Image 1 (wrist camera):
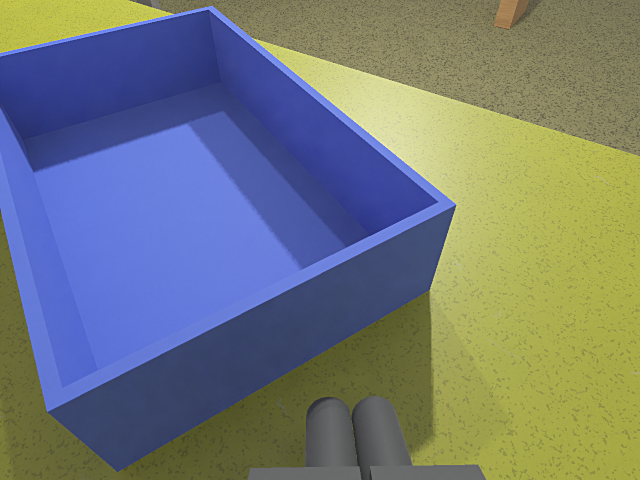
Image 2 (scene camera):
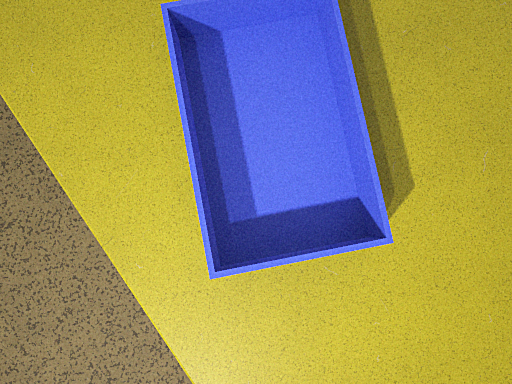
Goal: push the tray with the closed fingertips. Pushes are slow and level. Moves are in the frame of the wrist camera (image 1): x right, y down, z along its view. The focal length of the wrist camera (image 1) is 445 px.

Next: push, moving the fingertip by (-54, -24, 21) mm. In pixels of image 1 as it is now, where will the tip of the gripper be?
(186, 319)

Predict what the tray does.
It slides, and turns clockwise by about 10° (seen from above).

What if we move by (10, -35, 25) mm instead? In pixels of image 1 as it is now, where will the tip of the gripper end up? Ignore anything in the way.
(375, 286)

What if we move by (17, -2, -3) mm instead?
(412, 412)
